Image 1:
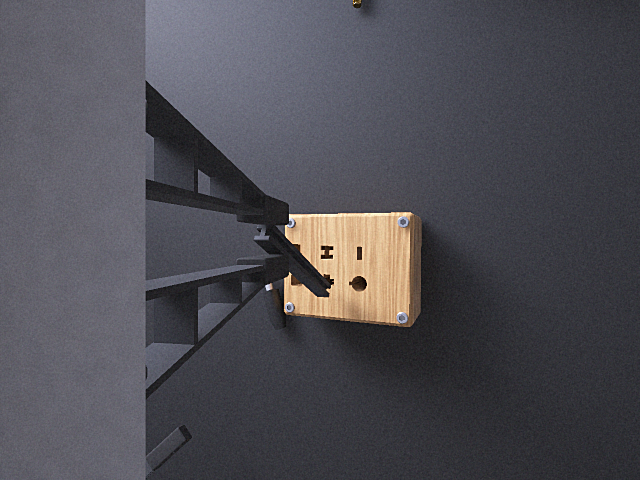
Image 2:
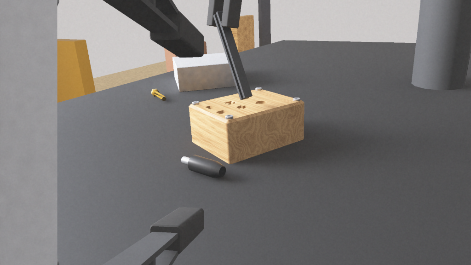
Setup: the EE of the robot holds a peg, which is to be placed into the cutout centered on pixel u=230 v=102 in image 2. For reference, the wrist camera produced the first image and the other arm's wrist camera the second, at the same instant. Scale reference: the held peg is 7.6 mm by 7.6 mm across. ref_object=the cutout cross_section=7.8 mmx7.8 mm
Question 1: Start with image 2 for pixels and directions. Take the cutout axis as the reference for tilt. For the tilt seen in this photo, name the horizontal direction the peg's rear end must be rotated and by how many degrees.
Right, 15°

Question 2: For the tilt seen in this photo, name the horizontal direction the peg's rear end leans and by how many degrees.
Left, 15°

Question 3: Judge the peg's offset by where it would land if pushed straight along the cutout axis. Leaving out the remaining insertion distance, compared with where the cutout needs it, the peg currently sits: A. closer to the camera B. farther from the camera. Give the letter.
A

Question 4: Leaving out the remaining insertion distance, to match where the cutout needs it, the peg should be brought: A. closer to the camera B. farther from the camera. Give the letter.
B

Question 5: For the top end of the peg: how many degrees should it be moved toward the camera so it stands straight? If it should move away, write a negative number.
+22°

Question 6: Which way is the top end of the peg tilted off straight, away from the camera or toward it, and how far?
Away from the camera, 22 degrees

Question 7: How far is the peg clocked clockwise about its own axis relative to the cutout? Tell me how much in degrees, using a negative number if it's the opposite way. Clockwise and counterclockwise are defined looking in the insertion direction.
-1

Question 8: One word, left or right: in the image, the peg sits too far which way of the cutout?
right
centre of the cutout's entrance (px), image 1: [327, 252]
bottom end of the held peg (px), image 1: [324, 291]
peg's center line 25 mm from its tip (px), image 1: [308, 275]
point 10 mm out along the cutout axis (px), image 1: [320, 253]
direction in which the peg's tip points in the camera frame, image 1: [0.35, 0.45, 0.82]
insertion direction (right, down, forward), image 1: [0.38, 0.00, 0.92]
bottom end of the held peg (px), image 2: [246, 98]
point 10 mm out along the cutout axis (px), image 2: [229, 91]
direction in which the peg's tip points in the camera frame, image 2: [0.31, 0.95, -0.03]
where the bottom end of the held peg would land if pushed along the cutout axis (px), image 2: [246, 107]
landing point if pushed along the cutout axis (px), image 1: [329, 289]
